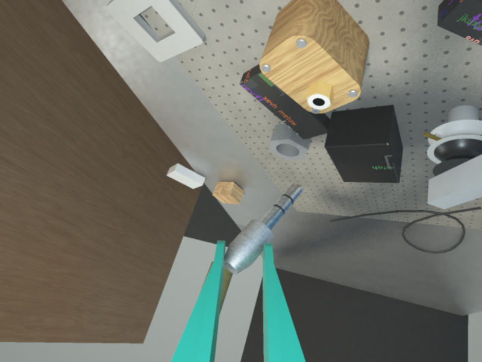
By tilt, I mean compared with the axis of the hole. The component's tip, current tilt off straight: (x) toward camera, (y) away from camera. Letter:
y

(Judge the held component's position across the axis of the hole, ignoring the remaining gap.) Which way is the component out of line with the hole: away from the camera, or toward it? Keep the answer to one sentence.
It is out of line away from the camera.

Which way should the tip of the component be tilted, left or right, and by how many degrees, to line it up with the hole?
Left, 21 degrees
